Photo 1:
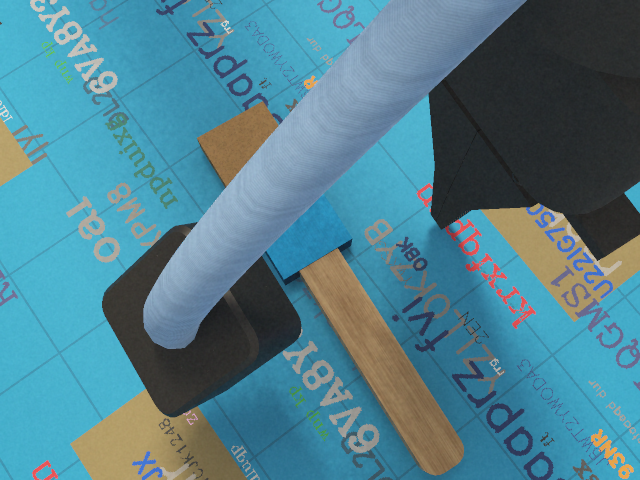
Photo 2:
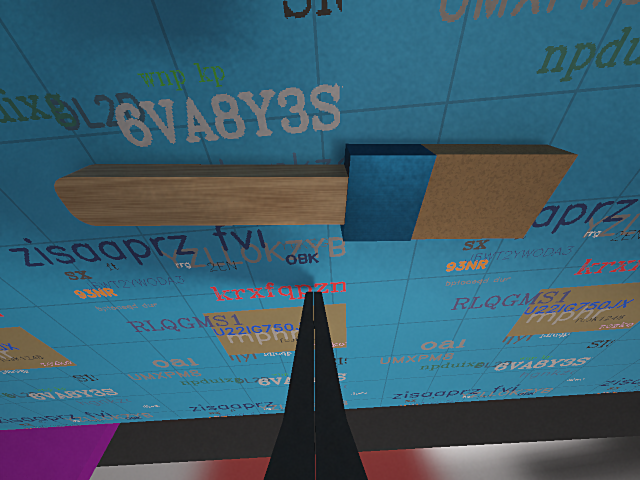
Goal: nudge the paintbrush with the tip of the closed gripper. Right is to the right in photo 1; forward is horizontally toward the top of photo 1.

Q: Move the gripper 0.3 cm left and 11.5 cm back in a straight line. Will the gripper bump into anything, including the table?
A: Yes.
